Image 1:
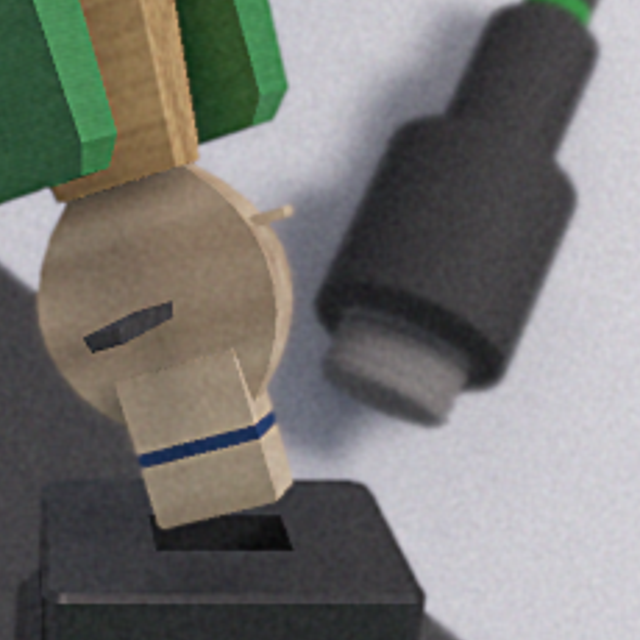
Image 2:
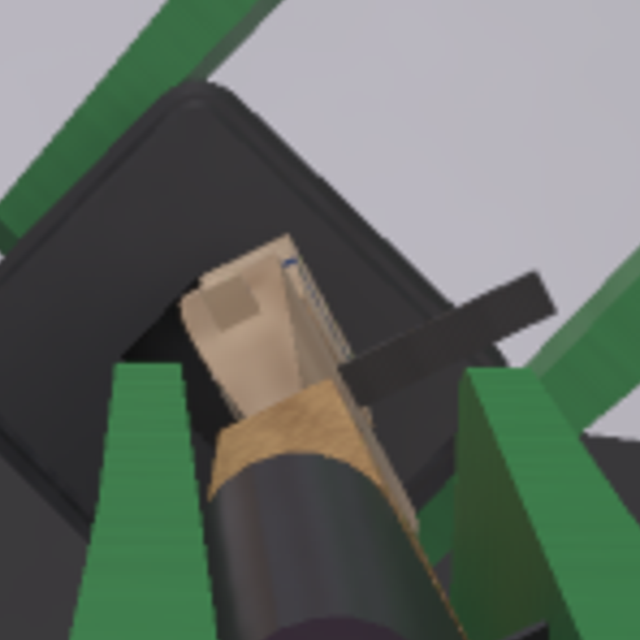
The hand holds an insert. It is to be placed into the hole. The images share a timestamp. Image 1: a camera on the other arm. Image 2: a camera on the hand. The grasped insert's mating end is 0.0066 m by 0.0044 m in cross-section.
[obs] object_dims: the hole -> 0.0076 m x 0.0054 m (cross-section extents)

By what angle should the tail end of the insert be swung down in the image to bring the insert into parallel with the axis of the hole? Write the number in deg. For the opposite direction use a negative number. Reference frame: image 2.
-21

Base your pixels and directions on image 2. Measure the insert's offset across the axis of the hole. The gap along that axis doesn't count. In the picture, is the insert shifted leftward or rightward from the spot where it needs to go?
It's shifted rightward.

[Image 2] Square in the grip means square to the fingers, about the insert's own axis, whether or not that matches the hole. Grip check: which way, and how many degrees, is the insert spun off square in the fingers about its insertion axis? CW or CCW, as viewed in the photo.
CCW 28°

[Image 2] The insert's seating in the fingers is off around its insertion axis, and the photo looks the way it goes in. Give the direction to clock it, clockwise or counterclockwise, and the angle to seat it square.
clockwise, 28°

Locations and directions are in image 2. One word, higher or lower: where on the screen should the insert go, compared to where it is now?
lower

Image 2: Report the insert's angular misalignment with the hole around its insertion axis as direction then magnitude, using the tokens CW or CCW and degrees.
CW 18

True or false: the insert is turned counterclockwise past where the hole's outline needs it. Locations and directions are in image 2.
False
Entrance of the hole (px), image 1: [219, 531]
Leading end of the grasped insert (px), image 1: [227, 506]
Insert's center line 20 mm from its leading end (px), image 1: [118, 146]
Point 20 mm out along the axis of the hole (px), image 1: [232, 179]
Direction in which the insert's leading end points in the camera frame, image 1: [0.30, 0.95, 0.09]
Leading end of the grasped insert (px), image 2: [277, 314]
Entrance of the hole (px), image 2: [217, 373]
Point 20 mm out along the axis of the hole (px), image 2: [214, 379]
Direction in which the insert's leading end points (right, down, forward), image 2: [0.01, -0.21, 0.98]
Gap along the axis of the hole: 3 mm
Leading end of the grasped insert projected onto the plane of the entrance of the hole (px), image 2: [276, 314]
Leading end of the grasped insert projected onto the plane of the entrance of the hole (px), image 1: [225, 558]

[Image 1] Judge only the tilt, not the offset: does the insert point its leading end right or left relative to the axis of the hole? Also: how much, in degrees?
Right, 19°

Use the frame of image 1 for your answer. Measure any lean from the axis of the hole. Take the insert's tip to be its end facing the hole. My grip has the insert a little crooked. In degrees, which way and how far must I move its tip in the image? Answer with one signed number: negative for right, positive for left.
19°

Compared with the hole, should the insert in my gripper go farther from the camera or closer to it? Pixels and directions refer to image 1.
It should go farther from the camera.

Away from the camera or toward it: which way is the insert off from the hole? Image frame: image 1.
toward
